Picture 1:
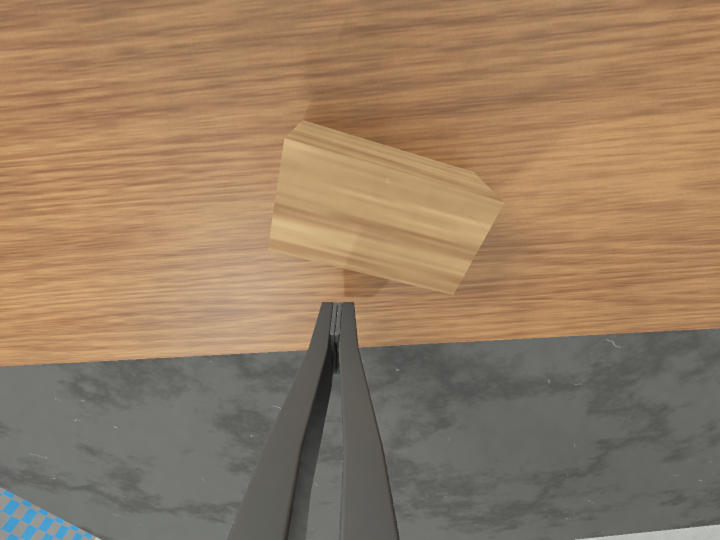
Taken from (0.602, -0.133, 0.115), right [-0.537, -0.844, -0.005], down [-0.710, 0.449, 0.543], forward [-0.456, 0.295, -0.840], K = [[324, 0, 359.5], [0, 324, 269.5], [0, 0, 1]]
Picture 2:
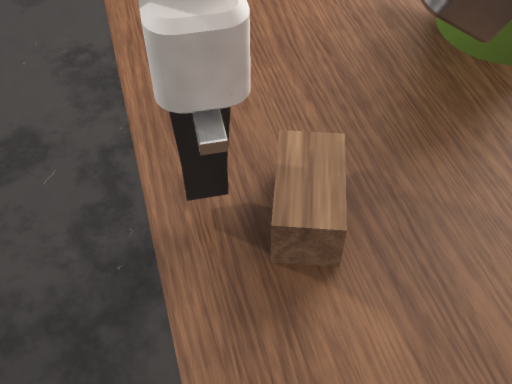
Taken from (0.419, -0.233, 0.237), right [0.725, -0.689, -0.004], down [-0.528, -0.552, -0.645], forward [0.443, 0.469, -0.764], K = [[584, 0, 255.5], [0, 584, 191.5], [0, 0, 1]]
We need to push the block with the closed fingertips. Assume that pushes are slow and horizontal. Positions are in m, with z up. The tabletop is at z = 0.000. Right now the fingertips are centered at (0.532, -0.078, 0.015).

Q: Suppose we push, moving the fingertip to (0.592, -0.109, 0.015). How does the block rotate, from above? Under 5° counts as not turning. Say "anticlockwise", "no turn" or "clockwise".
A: clockwise
